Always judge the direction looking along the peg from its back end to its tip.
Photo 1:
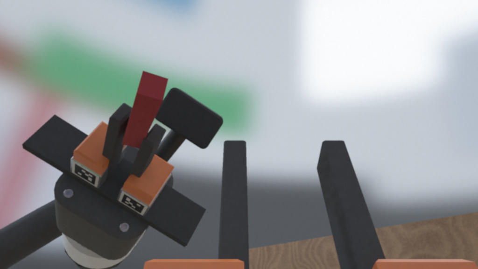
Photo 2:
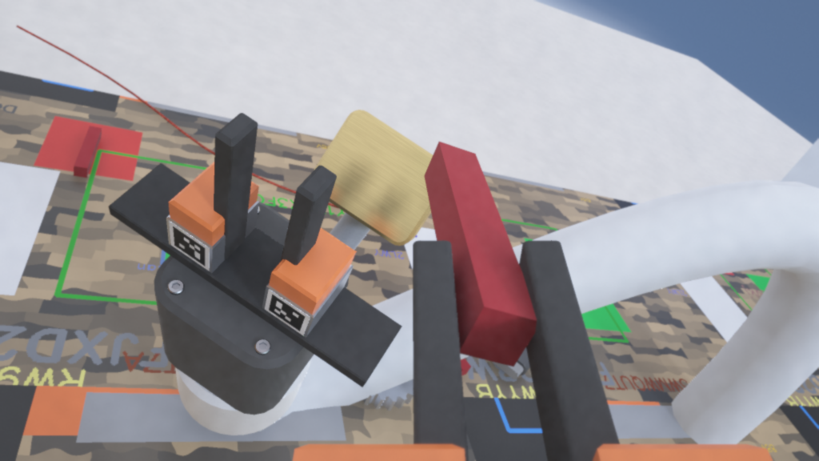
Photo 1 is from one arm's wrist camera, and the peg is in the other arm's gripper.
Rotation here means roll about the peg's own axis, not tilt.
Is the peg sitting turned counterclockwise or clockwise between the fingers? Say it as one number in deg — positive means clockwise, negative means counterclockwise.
21
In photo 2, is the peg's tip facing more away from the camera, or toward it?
Away
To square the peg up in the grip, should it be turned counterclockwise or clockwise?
Counterclockwise
